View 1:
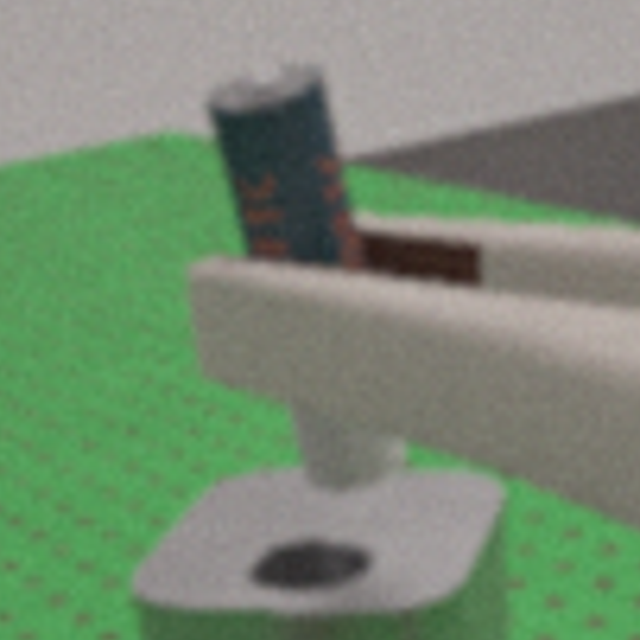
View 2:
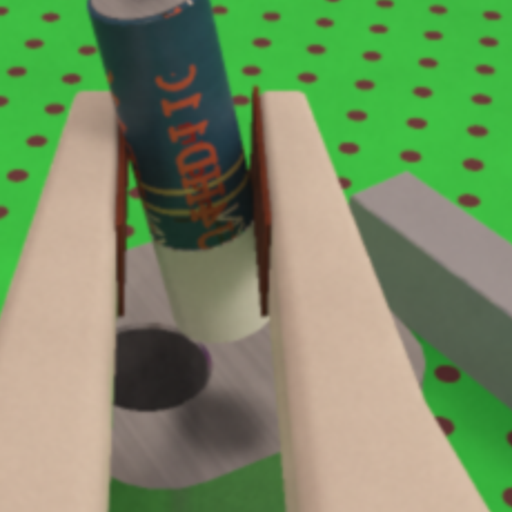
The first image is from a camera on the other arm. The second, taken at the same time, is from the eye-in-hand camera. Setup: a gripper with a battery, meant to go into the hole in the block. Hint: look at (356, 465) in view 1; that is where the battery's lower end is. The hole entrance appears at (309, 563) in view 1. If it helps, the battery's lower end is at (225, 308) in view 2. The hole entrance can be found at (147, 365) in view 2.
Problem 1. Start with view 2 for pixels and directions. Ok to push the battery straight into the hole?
Not yet. Swing the battery's upper end 12° right, pivoting on its bottom. Move the battery 11 mm left. Then guide it straight in.
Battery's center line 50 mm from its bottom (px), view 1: (263, 85)
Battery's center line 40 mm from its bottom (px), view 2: (163, 60)
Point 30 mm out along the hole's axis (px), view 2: (145, 189)
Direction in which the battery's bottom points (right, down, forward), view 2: [0.21, 0.82, 0.54]
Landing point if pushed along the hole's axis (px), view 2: (224, 366)
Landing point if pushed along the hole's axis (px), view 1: (362, 538)
